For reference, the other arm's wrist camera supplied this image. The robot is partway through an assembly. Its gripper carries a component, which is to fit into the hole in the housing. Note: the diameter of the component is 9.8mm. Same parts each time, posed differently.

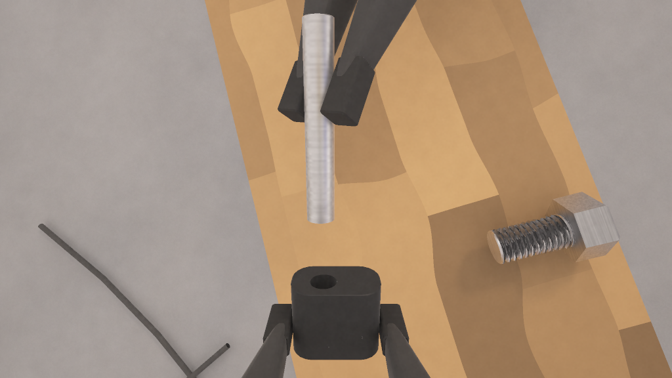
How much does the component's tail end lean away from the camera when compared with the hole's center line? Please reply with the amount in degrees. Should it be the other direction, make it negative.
0

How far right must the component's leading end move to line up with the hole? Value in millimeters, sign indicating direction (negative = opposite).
0.7

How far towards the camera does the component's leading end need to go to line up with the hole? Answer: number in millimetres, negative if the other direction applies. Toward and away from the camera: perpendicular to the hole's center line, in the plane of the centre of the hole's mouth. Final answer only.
-2.8

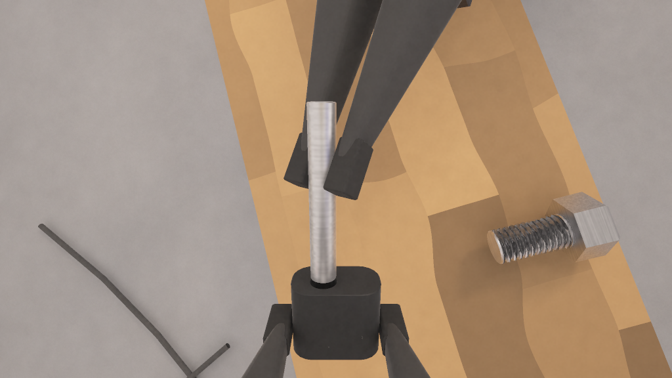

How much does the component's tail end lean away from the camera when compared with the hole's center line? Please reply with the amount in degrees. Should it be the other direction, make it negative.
0

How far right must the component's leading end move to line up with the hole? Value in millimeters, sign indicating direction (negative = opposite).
0.0

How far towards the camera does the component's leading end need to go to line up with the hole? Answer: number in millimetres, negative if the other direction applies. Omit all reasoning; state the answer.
0.0

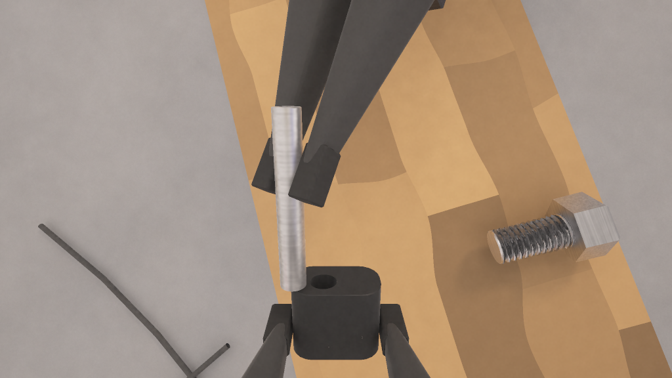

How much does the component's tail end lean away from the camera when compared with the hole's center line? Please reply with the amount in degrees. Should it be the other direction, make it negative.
0

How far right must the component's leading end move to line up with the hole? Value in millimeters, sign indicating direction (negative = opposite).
11.4

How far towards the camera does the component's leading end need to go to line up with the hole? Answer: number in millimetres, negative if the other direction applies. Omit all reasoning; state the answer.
-2.2

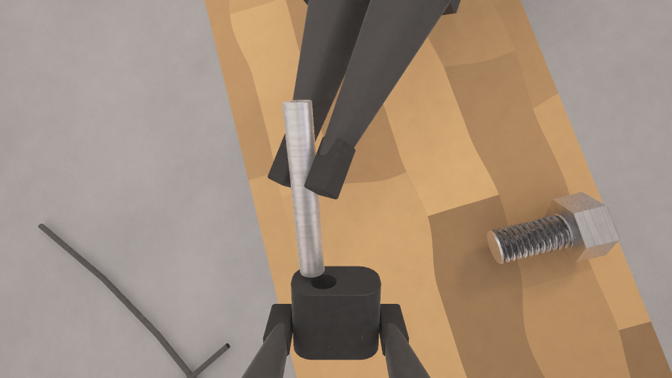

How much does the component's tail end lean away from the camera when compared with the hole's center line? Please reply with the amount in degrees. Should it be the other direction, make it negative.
-4

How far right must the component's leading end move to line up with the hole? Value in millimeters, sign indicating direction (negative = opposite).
4.2

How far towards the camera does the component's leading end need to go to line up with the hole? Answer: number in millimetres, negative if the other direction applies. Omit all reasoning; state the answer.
4.0

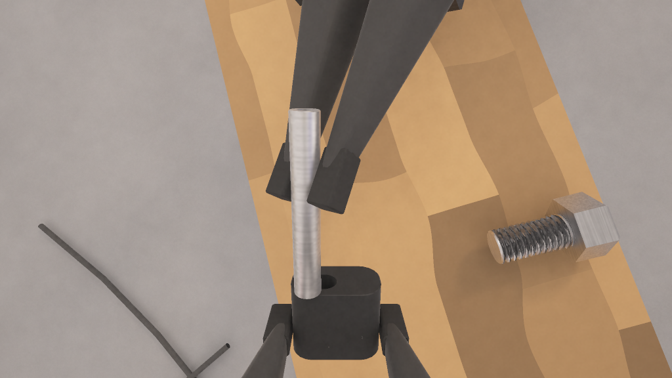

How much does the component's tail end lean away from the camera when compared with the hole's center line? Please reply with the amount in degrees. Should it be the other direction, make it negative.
-3

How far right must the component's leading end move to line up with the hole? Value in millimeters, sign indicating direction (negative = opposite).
6.0

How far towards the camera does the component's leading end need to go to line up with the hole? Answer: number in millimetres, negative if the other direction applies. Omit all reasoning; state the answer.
-6.3
